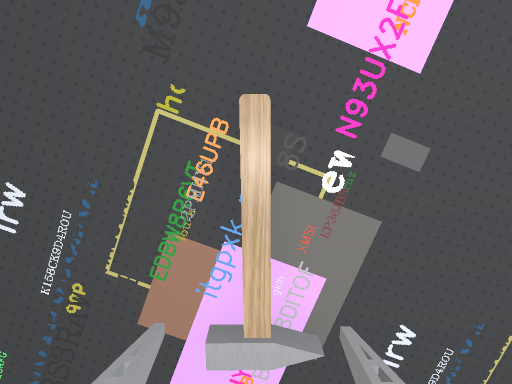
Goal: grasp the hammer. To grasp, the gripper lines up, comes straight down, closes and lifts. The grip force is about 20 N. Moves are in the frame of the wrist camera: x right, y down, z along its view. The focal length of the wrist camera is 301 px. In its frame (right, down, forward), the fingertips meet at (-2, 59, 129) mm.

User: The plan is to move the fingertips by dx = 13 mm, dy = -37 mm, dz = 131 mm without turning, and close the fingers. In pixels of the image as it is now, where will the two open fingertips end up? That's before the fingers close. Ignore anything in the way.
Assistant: (226, 216) and (313, 218)

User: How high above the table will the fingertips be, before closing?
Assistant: 13 mm

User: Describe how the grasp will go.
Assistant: It swings in the fingers, since they grip too far from its center of mass.
